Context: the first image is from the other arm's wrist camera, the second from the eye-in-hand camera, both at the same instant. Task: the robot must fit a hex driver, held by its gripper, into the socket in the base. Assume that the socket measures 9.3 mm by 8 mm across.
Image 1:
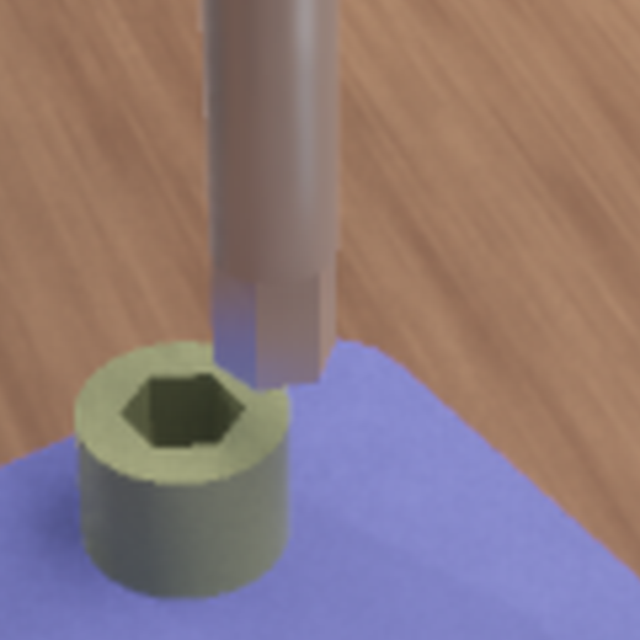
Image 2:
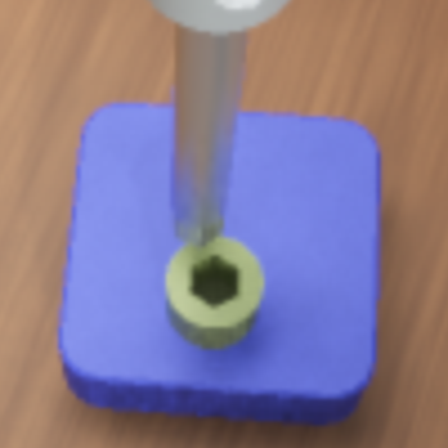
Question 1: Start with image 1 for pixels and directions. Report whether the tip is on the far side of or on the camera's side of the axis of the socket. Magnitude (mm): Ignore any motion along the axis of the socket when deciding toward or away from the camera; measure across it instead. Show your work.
Image 1: tip at (274, 359), socket at (183, 410)
Image 2: tip at (196, 223), socket at (214, 281)
Let g be the gap along the axis, d the offset away from image 1's camera, and s the offset to the right in image 1
s ≈ 6.6 mm
In image 1 it looks 3.4 mm out along the axis: 0.76 g + 0.65 d - 0.01 s = 3.4
In image 2 it looks 8.7 mm out along the axis: 0.33 g - 0.81 d + 0.48 s = 8.7
Solving: g = 7.7 mm, d = -3.7 mm
Answer: Camera's side, 3.7 mm
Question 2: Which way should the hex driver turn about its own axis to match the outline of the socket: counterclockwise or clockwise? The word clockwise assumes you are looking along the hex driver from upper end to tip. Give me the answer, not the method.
Clockwise
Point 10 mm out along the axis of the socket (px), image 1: (179, 303)
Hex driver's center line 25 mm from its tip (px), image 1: (270, 58)
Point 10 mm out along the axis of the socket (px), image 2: (217, 259)
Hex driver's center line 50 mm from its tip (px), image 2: (207, 86)
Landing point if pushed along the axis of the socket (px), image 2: (195, 241)
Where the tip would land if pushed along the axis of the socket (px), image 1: (274, 441)
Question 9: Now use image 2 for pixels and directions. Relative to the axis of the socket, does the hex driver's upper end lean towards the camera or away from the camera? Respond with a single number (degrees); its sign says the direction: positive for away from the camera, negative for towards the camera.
-1
